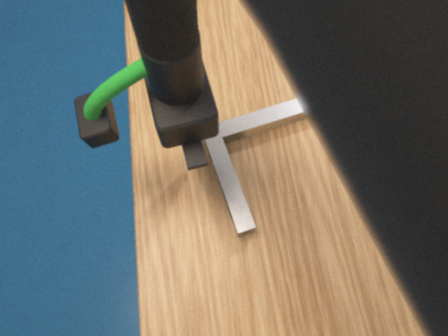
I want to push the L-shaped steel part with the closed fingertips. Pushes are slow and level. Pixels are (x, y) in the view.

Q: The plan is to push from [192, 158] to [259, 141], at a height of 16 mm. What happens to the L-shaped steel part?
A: It slides along with almost no turn.
